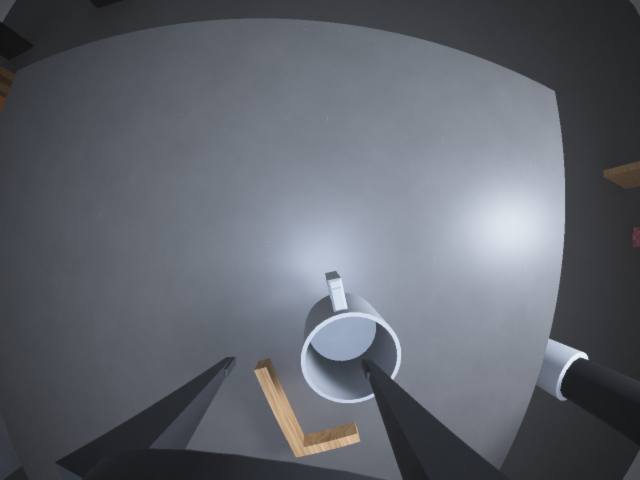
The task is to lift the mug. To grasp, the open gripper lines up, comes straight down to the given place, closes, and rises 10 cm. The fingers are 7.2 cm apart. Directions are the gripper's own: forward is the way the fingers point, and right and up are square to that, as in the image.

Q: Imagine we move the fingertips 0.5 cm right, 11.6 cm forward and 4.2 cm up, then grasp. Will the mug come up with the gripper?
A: No.
